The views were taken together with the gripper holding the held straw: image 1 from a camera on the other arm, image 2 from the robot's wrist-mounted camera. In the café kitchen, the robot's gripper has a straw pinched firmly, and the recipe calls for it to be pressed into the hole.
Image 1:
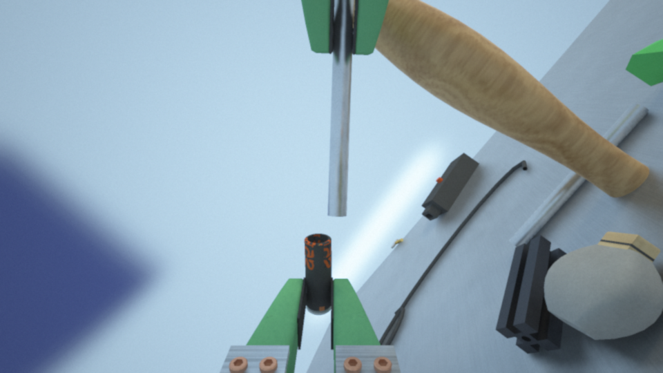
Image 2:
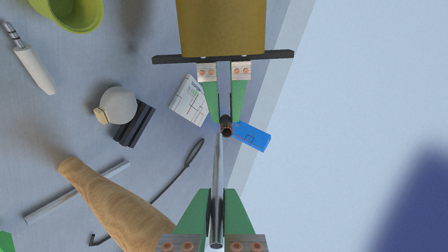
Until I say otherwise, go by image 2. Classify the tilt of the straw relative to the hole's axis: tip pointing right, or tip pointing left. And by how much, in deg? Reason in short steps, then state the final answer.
Tip at (218, 135)
50 mm back along its center line: (217, 182)
If it were straight, that would be at (219, 170)
The difference has a component of 3.1 px left
At about 1.47 px/mm, that's 3.1 / 1.47 = 2.1 mm
Its rear end leans asin(2.1 / 50) = 2° that way, so its tip points right
=> 2° right
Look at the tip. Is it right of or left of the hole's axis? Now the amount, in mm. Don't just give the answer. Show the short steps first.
Tip at (218, 135), hole at (226, 132)
Gap along the axis ≈ 11.2 mm
Pushed straight in, it lands at (218, 130)
Its miss has a component of 8.5 px left
Scale that way ≈ 1.08 px/mm
Offset = 8.5 / 1.08 = 7.9 mm
=> 7.9 mm left
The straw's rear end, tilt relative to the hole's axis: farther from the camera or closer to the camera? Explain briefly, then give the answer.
If it were straight, the straw would be seen about 27° from end-on
It's seen about 40° from end-on
Its rear end leans 40 - 27 = 13° farther from the camera, so its tip points closer to the camera
=> farther
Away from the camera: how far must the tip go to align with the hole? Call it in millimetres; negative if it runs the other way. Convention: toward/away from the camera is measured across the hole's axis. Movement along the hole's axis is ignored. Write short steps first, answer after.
Image 2: tip at (218, 135), hole at (226, 132)
Image 1: tip at (337, 215), hole at (317, 238)
Let g be the gap along the axis, d the offset away from image 2's camera, and s the offset to the right in image 2
s ≈ -7.9 mm
In image 2 it looks 2.2 mm out along the axis: 0.45 g + 0.89 d + 0.04 s = 2.2
In image 1 it looks 8.9 mm out along the axis: 0.91 g + 0.42 d + 0.01 s = 8.9
Solving: g = 11.2 mm, d = -2.8 mm
=> 2.8
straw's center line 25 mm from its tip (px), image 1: (339, 152)
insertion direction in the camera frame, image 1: [0.00, 0.96, 0.26]
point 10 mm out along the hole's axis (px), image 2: (227, 137)
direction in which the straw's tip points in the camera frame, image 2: [-0.01, -0.61, 0.79]
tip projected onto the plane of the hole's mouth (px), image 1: (337, 241)
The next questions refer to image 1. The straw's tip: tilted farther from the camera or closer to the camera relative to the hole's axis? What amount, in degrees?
13° closer
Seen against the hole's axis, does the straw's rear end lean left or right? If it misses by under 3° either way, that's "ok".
ok
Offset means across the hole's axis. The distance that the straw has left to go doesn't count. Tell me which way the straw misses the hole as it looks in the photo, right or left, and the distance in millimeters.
Right, 7.9 millimeters
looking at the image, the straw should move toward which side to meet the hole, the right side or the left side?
the left side
